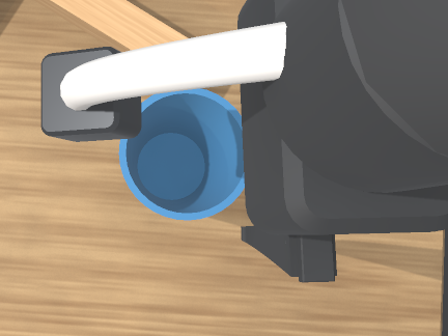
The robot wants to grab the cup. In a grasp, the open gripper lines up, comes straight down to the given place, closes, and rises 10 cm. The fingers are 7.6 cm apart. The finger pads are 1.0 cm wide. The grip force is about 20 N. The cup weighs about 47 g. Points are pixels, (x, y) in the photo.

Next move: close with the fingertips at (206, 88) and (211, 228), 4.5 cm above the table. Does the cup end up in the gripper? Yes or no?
Yes
